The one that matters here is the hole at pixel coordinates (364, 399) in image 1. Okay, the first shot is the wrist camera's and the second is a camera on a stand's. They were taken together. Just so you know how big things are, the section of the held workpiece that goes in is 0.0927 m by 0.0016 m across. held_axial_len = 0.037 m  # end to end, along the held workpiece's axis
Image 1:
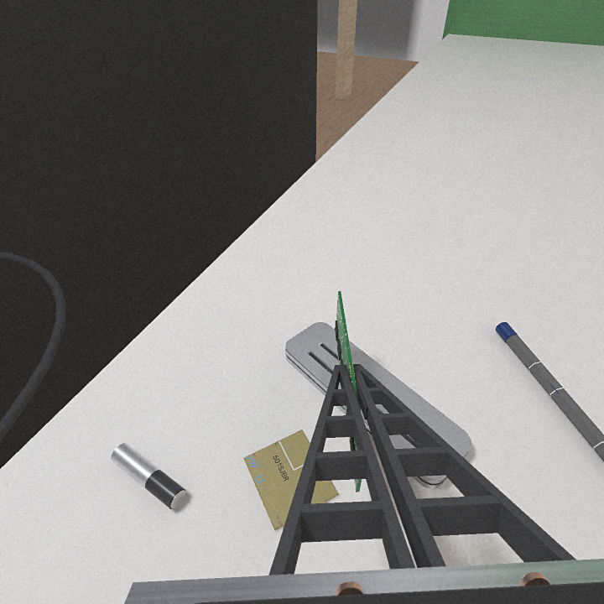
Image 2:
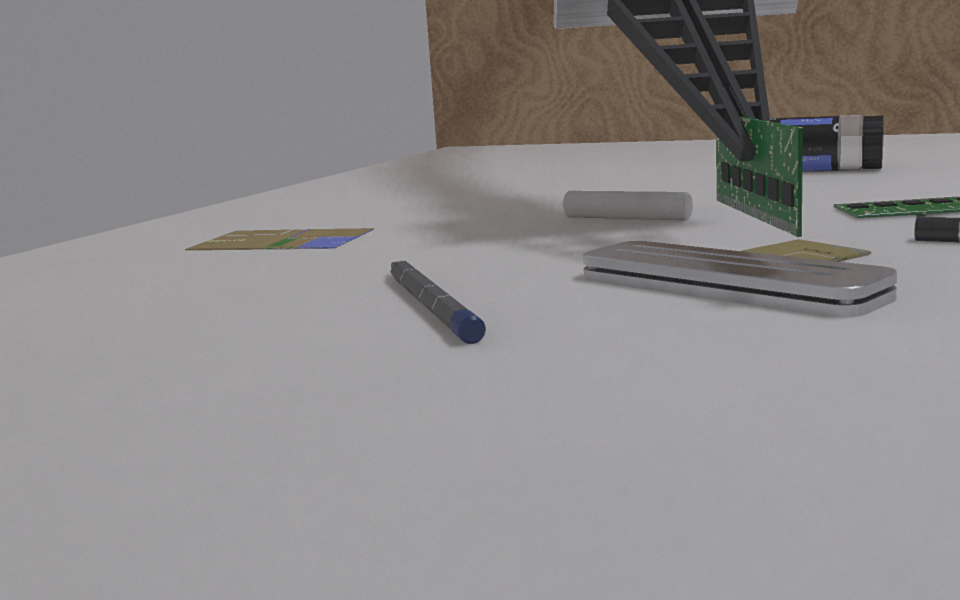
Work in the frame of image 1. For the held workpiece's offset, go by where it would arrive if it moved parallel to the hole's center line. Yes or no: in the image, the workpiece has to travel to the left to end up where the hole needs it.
No
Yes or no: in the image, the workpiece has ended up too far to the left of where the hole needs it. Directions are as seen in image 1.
Yes
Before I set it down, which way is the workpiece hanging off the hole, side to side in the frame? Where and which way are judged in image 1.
Left
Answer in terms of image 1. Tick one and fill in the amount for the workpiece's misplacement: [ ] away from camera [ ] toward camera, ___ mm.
Toward camera, 12.0 mm
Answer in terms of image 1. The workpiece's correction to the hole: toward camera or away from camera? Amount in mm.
Away from camera, 12.0 mm.
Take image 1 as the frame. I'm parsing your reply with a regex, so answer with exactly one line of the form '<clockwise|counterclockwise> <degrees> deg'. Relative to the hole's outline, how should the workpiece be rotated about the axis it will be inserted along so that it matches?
counterclockwise 39 deg
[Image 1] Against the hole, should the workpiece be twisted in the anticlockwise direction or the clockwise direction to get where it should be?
anticlockwise
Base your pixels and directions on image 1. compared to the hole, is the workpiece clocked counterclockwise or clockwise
clockwise
